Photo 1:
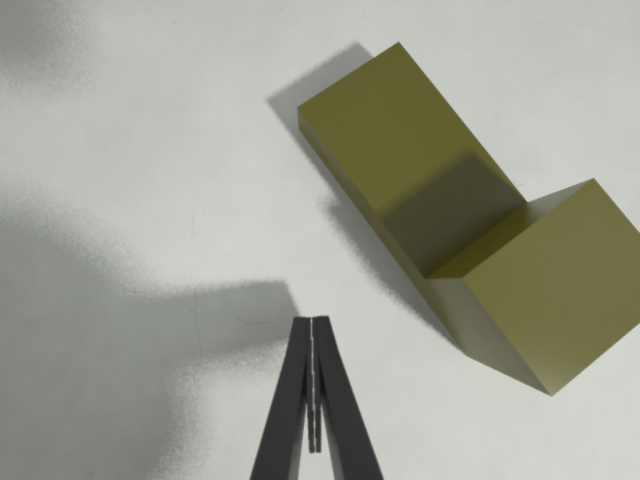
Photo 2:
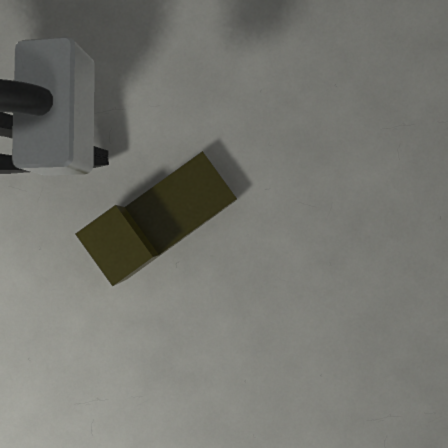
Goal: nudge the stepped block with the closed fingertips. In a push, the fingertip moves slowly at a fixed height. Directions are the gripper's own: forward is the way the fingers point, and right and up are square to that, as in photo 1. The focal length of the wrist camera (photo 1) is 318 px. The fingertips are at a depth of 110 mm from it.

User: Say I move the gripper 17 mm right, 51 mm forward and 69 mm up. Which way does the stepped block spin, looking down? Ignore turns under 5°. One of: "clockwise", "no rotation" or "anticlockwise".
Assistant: clockwise

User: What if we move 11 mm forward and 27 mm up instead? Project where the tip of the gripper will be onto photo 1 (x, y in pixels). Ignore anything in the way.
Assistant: (309, 251)
